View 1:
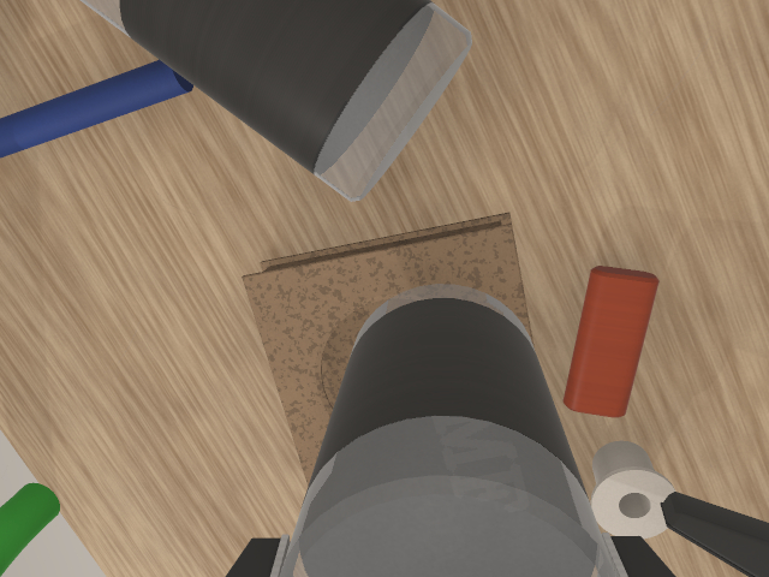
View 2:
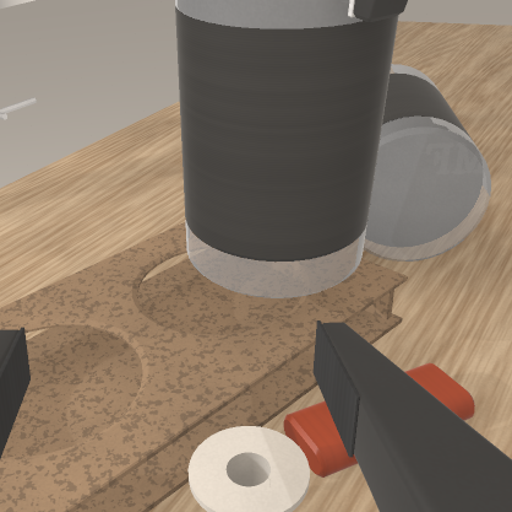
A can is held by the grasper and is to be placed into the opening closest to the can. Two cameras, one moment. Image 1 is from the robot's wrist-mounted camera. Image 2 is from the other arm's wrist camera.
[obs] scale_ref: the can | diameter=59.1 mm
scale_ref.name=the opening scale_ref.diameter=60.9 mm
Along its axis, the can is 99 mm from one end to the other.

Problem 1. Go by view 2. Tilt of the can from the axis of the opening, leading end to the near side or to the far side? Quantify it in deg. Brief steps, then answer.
If it were straight, the can would be seen about 61° from end-on
It's seen about 57° from end-on
Its back end leans 61 - 57 = 4° to the near side, so its leading end points to the far side
=> far side, 4°
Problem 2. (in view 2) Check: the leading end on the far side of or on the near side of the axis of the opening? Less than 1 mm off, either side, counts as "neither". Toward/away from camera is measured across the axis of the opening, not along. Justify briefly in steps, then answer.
View 2: leading end at x=273, y=249, opening at x=219, y=282
View 1: leading end at x=442, y=368, opening at x=402, y=379
Let g be the gap along the axis, d the offset away from view 2's camera, and s the offset to the right in view 2
s ≈ 19.2 mm
In view 2 it looks 10.3 mm out along the axis: 0.85 g + 0.53 d - 0.03 s = 10.3
In view 1 it looks 11.2 mm across the axis (right is positive): -0.96 d + 0.29 s = 11.2
Solving: g = 16.5 mm, d = -5.9 mm
=> near side
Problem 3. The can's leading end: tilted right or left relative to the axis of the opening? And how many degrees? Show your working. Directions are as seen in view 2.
Leading end at x=273, y=249
50 mm back along its center line: x=280, y=106
If it were straight, that would be at x=272, y=103
The difference has a component of 7.0 px right
At about 3.39 px/mm, that's 7.0 / 3.39 = 2.1 mm
Its back end leans asin(2.1 / 50) = 2° that way, so its leading end points left
=> left, 2°
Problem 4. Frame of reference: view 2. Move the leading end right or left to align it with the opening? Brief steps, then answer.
Leading end at x=273, y=249, opening at x=219, y=282
Gap along the axis ≈ 16.3 mm
Pushed straight in, it lands at x=273, y=289
Its miss has a component of 53.3 px right
Scale that way ≈ 2.77 px/mm
Offset = 53.3 / 2.77 = 19.2 mm
=> left
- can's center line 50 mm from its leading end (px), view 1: x=443, y=459
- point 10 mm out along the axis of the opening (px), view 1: x=398, y=393
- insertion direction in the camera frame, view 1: [0.15, -0.31, 0.94]
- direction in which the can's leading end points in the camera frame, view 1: [0.07, -0.32, 0.95]
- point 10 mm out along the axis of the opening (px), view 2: x=218, y=259
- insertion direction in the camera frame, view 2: [0.08, 0.83, 0.55]
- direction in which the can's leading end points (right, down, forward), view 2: [0.04, 0.79, 0.61]
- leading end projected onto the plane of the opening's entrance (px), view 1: x=446, y=348
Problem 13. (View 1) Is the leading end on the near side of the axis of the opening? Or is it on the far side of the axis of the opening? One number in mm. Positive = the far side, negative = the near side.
-16.0
